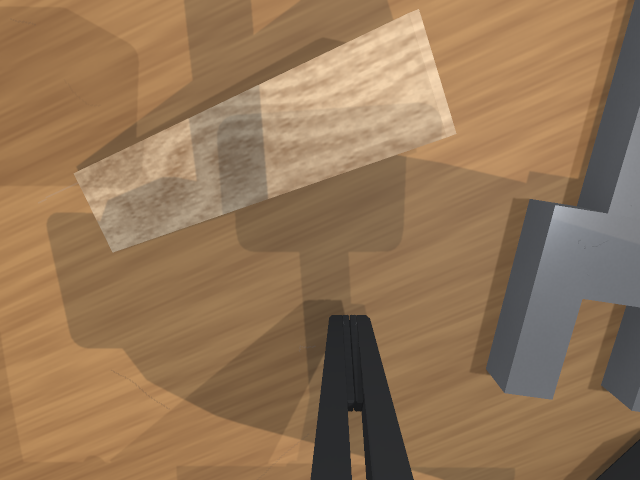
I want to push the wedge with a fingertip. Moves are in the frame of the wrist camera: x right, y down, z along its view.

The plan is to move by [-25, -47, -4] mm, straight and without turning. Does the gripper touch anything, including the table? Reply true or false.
true

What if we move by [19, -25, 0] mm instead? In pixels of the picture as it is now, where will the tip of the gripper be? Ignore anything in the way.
[417, 229]

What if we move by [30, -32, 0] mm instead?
[455, 206]

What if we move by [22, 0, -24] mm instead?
[451, 338]

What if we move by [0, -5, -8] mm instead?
[350, 306]
